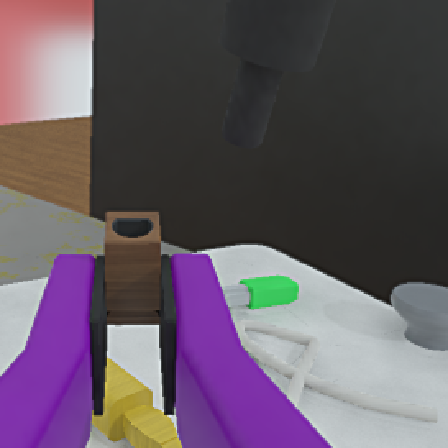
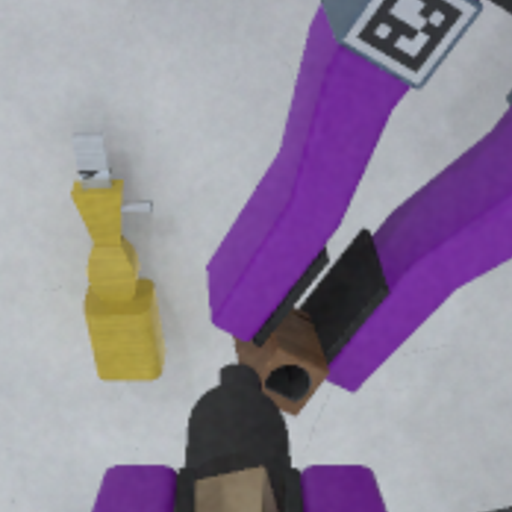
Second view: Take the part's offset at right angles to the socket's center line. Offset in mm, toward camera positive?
20.1 mm

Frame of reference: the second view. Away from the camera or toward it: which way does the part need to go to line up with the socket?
away

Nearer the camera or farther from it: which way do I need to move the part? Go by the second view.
Farther from it.

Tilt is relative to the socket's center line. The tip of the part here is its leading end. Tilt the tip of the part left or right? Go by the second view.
Left

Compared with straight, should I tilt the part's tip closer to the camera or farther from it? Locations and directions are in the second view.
Closer to the camera.

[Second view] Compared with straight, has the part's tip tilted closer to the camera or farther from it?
Farther from the camera.

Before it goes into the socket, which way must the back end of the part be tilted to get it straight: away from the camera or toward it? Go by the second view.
The back end must be tilted 9° away from the camera.

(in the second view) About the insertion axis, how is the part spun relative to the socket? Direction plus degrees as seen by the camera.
CW 44°

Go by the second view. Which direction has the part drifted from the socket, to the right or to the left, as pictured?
It has drifted to the left.
